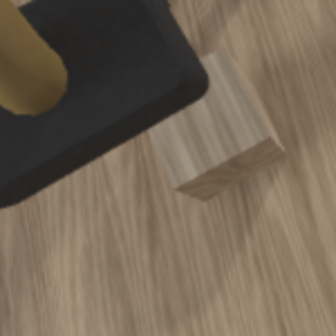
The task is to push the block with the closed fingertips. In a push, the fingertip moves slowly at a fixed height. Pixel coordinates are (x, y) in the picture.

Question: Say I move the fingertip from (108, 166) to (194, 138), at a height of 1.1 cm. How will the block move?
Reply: It slides along with almost no turn.

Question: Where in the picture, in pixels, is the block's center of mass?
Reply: (214, 126)
